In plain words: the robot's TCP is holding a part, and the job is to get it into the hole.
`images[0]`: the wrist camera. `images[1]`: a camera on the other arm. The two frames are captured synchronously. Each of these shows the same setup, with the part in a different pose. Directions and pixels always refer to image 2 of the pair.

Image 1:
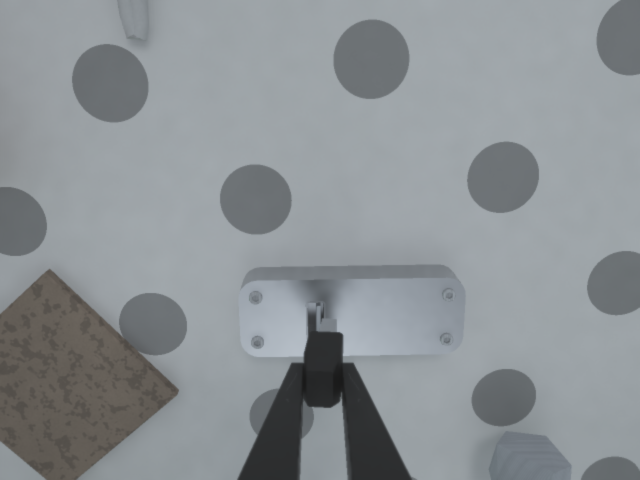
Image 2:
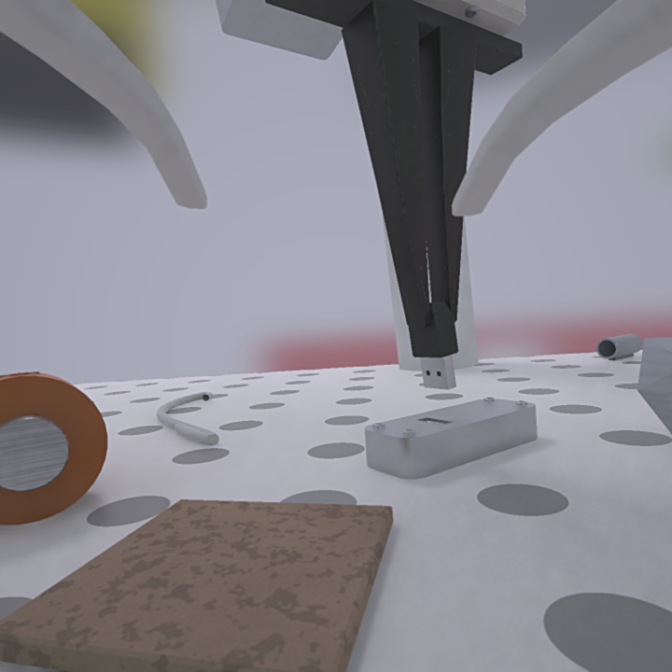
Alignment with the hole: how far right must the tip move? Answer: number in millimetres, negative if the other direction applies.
-2.7
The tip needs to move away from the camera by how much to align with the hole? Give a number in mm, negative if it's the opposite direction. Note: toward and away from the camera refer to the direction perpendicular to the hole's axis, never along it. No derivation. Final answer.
-2.8
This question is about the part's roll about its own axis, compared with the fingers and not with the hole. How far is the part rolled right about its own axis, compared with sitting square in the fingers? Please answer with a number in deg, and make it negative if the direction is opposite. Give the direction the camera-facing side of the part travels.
0
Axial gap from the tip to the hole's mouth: 11.7 mm

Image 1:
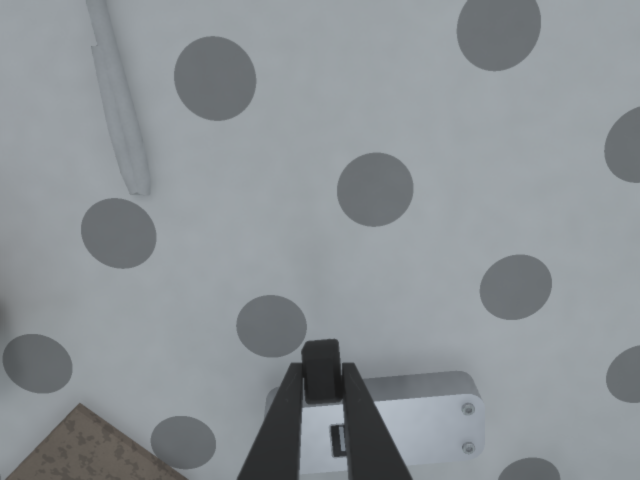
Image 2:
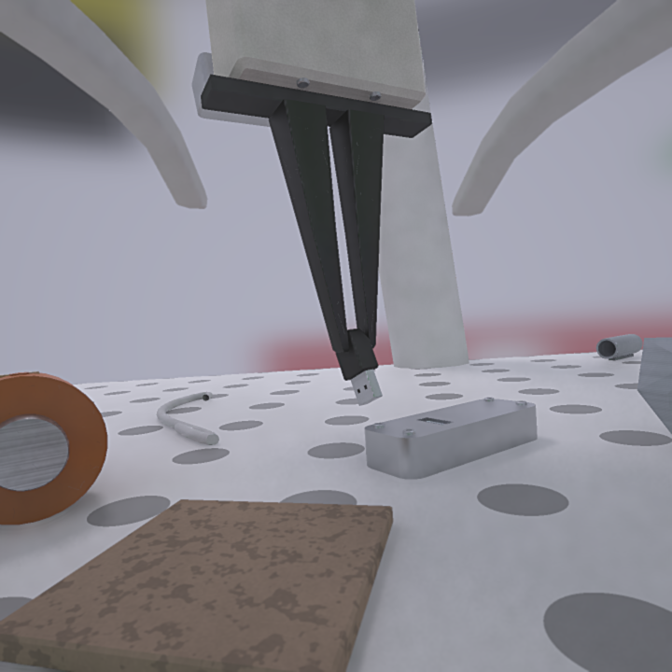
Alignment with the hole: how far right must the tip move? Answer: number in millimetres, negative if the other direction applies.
23.8
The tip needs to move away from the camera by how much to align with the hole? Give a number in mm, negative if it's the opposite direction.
-24.1
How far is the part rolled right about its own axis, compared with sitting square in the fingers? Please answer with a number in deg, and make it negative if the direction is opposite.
5
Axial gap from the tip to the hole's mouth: 4.2 mm

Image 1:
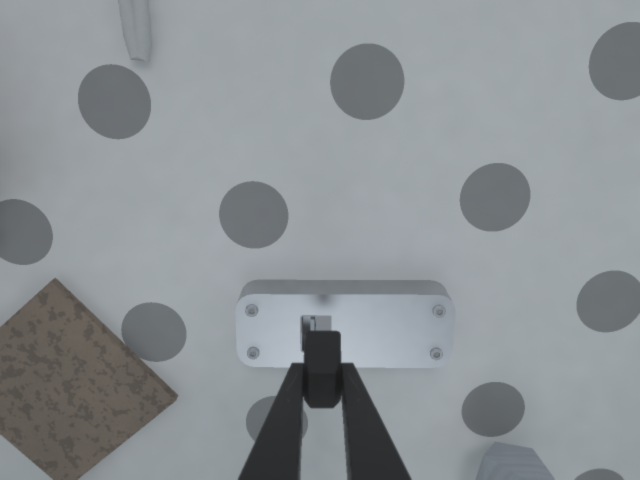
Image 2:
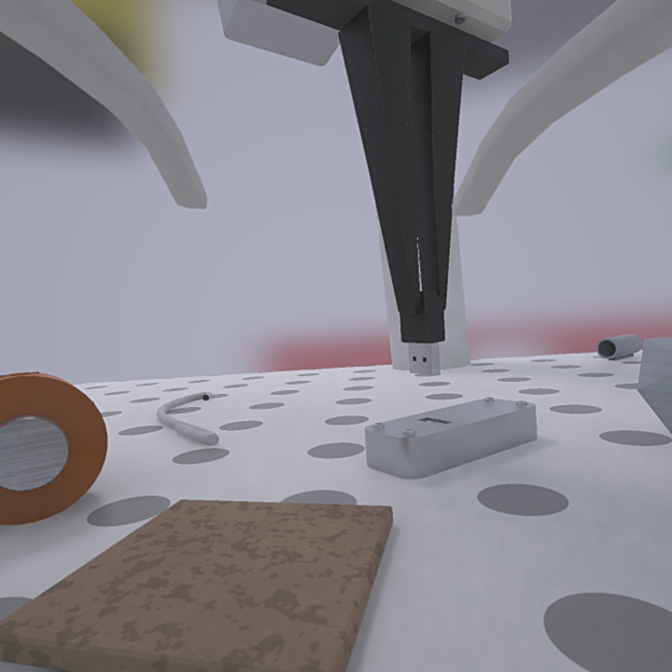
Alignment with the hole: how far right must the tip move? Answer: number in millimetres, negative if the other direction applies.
2.4
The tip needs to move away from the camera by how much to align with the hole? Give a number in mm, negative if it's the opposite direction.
-9.0
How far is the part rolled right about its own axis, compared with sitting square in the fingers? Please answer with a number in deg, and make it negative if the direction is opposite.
0
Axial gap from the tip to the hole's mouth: 16.2 mm

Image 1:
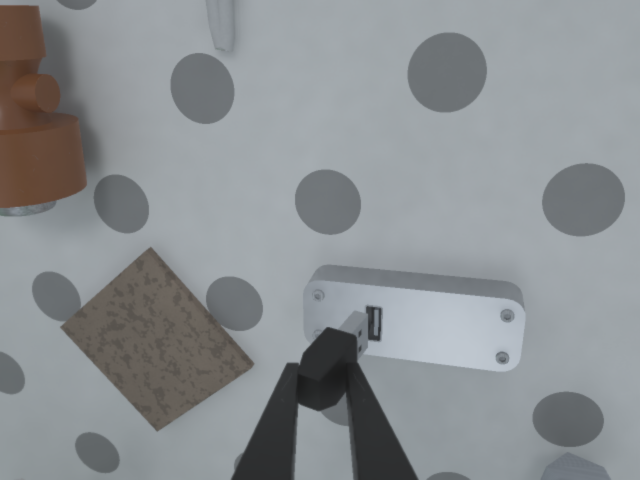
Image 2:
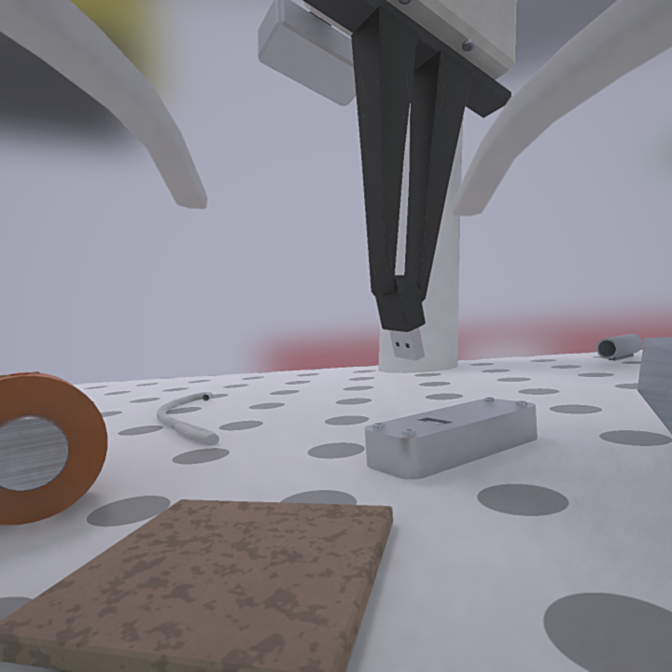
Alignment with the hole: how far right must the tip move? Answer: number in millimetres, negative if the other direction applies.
7.5
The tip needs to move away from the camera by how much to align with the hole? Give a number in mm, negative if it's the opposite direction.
-7.8
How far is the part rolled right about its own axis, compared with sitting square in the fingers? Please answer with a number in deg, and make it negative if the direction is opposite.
3
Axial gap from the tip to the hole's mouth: 22.9 mm
